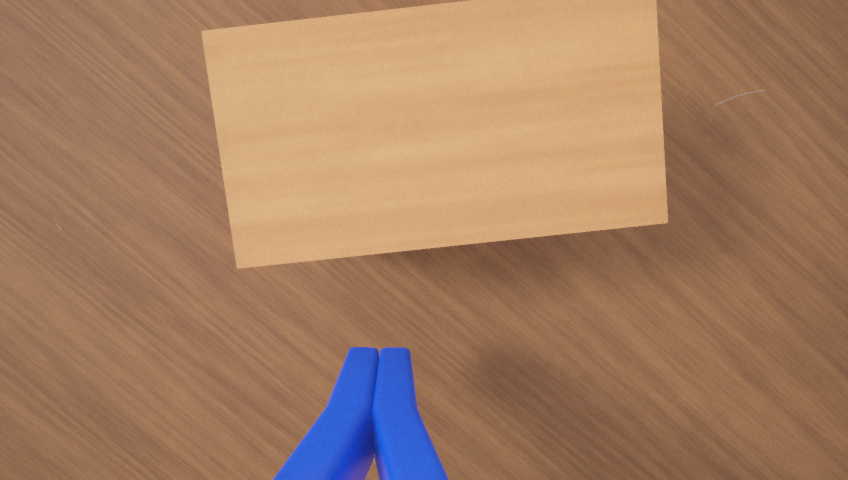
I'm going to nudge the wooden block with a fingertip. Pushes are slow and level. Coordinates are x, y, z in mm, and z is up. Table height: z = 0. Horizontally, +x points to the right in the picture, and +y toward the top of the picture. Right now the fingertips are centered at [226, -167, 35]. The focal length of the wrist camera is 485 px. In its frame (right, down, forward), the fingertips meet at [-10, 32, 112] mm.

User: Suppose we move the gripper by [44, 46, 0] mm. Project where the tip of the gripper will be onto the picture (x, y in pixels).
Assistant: [579, 174]

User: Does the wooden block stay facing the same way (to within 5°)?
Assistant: No.
